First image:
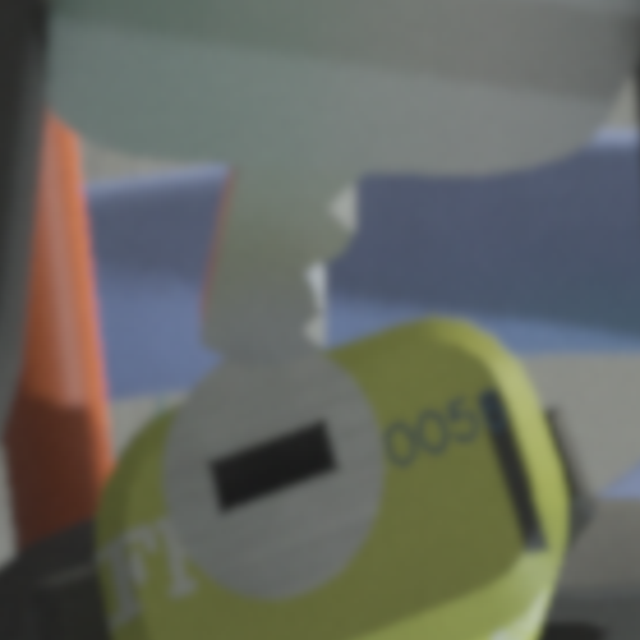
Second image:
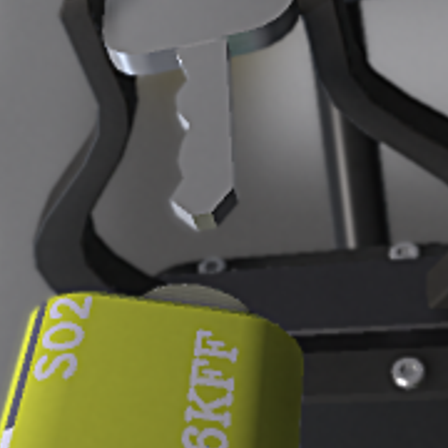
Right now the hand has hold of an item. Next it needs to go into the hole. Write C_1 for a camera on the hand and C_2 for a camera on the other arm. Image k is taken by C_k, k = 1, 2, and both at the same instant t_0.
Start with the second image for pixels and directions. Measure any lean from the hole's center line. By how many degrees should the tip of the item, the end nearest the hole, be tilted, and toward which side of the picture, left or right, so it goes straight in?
7.1° to the left
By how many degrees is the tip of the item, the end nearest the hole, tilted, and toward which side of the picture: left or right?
7.1° to the right
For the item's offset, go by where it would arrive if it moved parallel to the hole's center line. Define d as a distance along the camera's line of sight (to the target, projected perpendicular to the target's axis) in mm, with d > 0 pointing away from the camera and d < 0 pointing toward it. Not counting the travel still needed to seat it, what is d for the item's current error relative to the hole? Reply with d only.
-3.6
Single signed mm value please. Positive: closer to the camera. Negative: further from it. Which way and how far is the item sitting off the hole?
3.6
